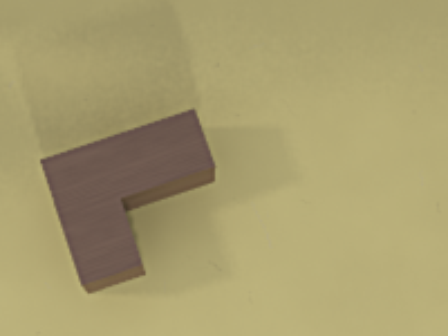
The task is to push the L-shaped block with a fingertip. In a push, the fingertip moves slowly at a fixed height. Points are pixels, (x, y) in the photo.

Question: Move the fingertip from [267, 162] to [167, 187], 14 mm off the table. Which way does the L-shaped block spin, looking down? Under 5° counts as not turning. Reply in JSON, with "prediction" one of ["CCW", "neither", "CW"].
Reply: {"prediction": "neither"}
